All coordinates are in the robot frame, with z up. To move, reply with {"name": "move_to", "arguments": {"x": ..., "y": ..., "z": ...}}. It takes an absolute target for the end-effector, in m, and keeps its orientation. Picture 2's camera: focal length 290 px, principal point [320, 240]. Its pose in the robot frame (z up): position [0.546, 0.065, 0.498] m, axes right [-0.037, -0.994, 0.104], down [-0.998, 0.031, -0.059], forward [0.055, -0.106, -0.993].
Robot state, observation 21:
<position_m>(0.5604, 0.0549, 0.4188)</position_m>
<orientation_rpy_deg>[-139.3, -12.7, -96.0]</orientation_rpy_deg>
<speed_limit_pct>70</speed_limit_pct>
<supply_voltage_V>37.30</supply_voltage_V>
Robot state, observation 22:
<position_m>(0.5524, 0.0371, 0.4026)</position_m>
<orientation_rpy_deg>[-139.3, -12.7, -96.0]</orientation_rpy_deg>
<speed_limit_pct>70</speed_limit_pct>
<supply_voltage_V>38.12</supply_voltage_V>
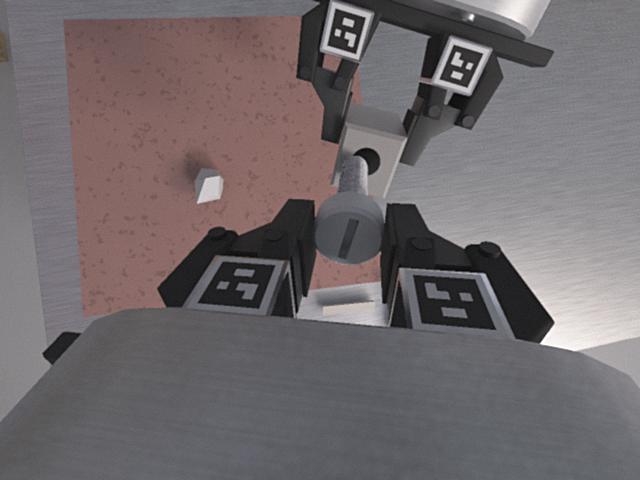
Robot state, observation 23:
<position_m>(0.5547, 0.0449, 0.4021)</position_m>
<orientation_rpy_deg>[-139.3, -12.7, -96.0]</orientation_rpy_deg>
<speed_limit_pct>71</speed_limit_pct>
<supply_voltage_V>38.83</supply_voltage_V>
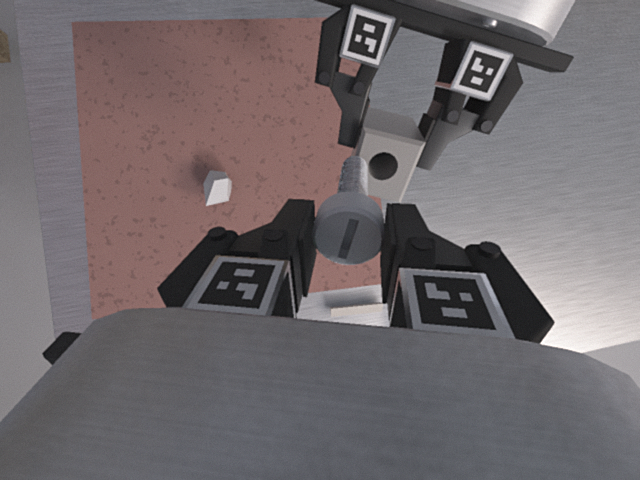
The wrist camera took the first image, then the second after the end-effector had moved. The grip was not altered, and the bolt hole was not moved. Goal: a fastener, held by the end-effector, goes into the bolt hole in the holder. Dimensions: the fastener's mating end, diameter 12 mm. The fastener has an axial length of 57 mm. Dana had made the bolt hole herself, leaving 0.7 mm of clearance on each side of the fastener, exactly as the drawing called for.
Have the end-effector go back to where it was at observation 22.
{"name": "move_to", "arguments": {"x": 0.5524, "y": 0.0371, "z": 0.4026}}
